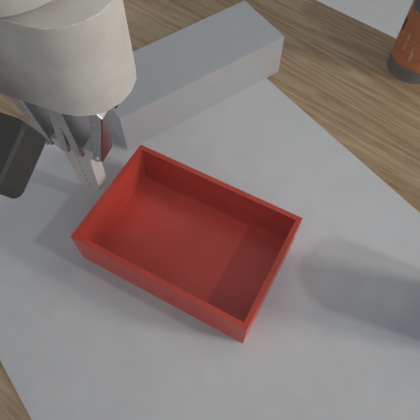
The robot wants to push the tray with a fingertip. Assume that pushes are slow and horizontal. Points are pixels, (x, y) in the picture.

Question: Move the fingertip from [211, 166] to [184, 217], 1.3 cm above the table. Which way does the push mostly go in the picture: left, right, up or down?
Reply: down

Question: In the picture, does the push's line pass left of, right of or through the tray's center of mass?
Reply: Left of it

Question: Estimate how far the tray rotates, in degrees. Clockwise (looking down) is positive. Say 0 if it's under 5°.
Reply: -10
